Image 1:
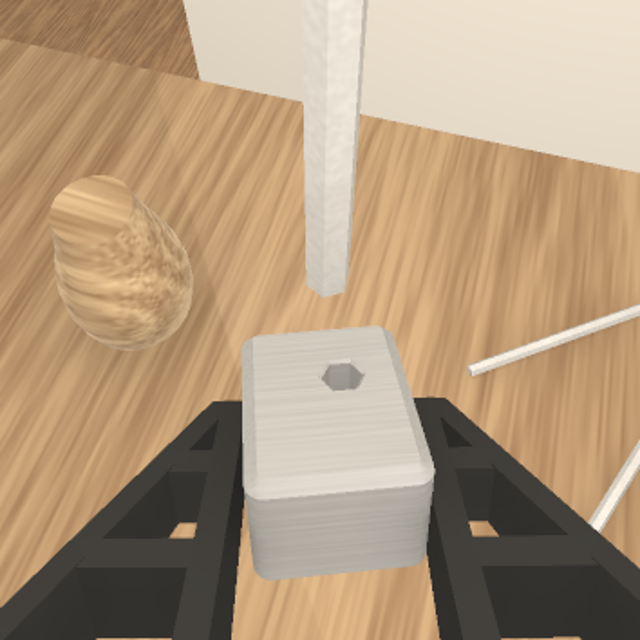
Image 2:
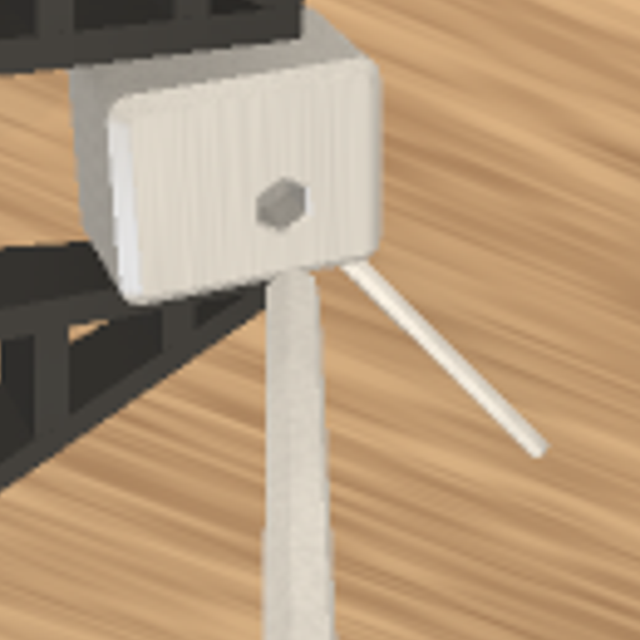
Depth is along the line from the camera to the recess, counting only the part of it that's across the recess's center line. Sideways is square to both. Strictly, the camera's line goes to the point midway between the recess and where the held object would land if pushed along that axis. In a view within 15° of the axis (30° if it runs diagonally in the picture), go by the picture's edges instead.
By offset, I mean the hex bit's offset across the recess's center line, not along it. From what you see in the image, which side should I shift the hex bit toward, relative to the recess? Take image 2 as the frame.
The right
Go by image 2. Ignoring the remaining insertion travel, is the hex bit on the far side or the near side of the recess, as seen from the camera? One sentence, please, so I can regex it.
It is on the near side.
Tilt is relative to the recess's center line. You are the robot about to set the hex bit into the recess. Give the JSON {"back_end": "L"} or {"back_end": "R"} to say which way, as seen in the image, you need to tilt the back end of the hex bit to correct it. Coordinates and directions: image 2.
{"back_end": "R"}
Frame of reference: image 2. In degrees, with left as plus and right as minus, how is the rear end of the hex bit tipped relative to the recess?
+16.1°
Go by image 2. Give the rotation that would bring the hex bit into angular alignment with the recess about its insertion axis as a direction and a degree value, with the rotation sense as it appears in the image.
clockwise 11.2 deg
